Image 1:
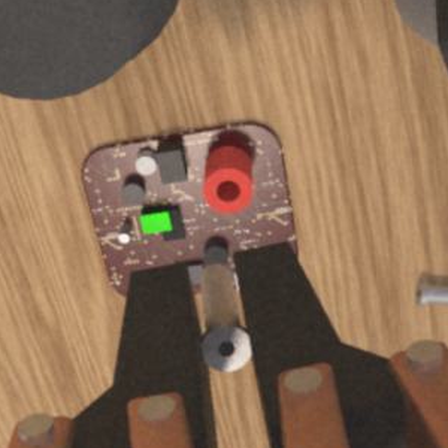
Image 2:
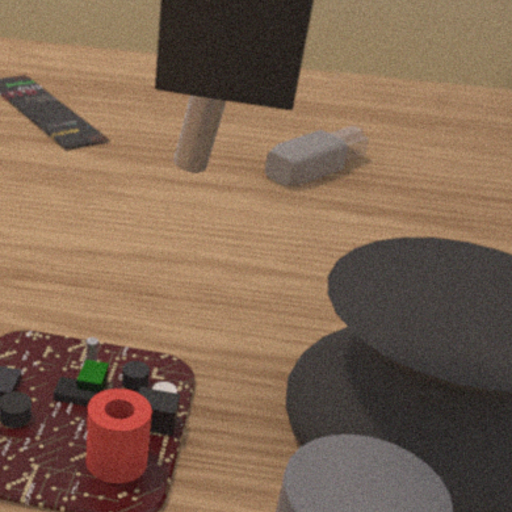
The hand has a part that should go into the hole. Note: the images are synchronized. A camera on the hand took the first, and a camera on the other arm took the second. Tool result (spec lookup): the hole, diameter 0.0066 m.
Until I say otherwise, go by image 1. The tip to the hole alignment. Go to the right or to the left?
Right
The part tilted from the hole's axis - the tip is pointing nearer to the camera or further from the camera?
Further
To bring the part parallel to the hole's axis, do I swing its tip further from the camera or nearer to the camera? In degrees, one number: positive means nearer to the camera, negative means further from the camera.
+10
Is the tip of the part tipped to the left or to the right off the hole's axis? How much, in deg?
4° left
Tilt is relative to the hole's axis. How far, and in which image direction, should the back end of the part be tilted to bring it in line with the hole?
4° to the left
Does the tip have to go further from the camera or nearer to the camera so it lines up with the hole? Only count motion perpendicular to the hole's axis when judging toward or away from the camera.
Further
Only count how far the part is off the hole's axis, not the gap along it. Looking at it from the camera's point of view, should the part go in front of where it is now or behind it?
behind
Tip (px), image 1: (215, 278)
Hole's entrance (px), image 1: (228, 191)
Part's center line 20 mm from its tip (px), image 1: (222, 320)
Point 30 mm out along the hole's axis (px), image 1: (227, 246)
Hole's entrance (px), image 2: (119, 409)
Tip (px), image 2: (190, 163)
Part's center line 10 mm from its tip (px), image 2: (203, 114)
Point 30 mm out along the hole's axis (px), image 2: (126, 293)
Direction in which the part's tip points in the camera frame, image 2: [-0.18, 0.73, 0.66]
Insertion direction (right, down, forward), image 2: [-0.05, 0.83, 0.56]
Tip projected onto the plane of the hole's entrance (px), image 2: (165, 415)
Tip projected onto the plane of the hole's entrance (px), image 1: (219, 158)
